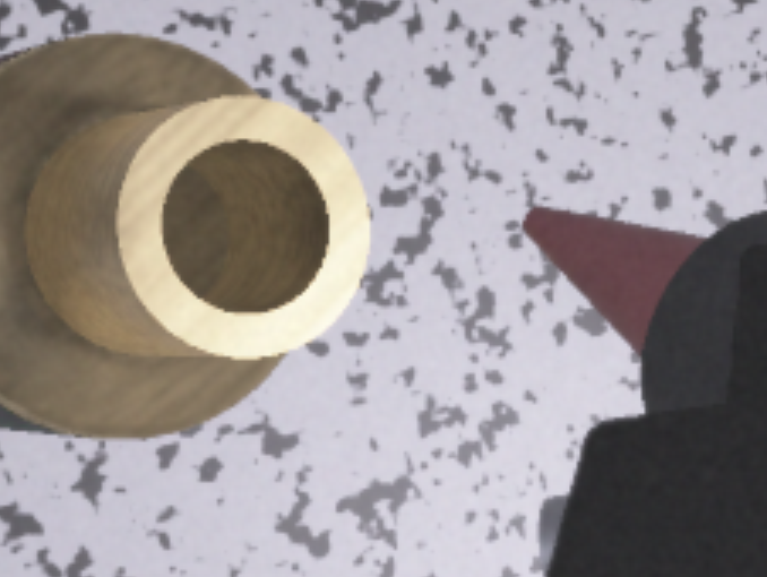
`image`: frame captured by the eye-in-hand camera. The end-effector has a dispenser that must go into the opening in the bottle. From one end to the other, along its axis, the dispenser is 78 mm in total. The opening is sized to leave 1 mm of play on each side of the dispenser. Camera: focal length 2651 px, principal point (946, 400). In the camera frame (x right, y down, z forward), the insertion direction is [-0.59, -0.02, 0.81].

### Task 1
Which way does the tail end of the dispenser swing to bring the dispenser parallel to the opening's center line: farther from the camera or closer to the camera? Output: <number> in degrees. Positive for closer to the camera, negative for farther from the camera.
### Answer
10
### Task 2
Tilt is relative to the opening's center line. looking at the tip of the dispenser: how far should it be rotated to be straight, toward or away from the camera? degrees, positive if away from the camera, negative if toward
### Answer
+10°
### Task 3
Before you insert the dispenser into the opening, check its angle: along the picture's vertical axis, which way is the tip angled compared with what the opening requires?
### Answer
Up
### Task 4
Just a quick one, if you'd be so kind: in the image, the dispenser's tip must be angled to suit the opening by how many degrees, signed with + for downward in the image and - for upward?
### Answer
+22°
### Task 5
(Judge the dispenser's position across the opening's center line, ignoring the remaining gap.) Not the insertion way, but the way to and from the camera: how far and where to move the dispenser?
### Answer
7.5 mm closer to the camera
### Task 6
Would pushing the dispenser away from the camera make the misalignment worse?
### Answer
Yes
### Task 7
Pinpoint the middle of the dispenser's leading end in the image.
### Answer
(536, 221)
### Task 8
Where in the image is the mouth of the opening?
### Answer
(247, 227)
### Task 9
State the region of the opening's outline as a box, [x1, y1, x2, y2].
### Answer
[161, 139, 329, 314]
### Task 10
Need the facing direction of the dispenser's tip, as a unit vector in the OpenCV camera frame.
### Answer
[-0.69, -0.37, 0.62]
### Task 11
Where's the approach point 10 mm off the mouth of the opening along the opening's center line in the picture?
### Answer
(299, 223)
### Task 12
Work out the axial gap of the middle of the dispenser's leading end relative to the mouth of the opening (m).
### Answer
0.0315
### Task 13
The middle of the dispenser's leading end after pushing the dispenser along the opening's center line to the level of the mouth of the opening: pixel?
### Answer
(344, 234)
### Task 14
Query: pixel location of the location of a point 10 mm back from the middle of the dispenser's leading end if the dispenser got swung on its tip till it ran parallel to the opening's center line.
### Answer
(609, 216)
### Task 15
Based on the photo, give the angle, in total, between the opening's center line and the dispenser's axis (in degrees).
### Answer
24
